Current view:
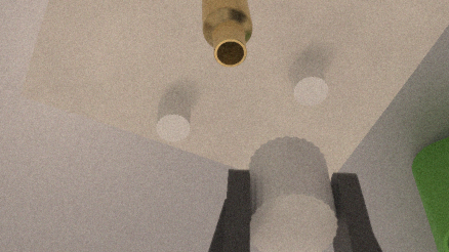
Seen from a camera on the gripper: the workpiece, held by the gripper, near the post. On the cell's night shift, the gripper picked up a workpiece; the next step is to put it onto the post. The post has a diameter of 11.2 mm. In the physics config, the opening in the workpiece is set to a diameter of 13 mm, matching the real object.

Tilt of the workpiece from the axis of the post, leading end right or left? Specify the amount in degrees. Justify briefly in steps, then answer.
Leading end at (287,169)
20 mm back along its center line: (292,224)
If it were straight, that would be at (299,230)
The difference has a component of 6.0 px left
At about 4.74 px/mm, that's 6.0 / 4.74 = 1.3 mm
Its rear end leans asin(1.3 / 20) = 4° that way, so its leading end points right
=> right, 4°

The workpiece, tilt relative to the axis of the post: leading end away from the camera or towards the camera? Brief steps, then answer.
Leading end at (287,169)
20 mm back along its center line: (292,224)
If it were straight, that would be at (299,230)
The difference has a component of 5.9 px towards the camera
At about 3.26 px/mm, that's 5.9 / 3.26 = 1.8 mm
Its rear end leans asin(1.8 / 20) = 5° that way, so its leading end points away from the camera
=> away

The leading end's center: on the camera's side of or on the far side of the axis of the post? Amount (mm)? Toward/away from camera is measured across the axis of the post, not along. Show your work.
Leading end at (287,169), post at (230,53)
Gap along the axis ≈ 67.1 mm
Pushed straight on, it lands at (260,42)
Its miss has a component of 6.0 px towards the camera
Scale that way ≈ 2.61 px/mm
Offset = 6.0 / 2.61 = 2.3 mm
=> camera's side, 2.3 mm
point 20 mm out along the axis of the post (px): (233,83)
